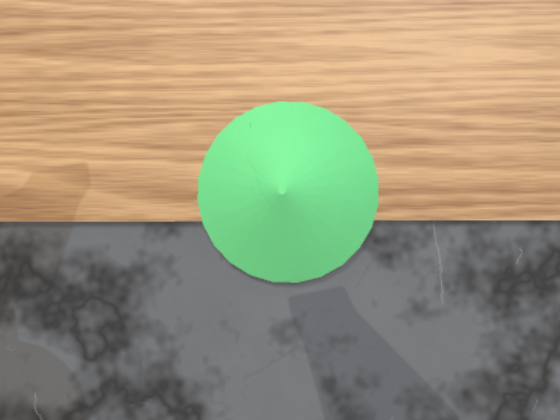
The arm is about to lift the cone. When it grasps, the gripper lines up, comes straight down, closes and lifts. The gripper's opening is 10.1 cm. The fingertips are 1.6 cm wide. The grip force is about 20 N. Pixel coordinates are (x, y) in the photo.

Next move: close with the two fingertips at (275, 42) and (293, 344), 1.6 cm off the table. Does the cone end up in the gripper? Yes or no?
No
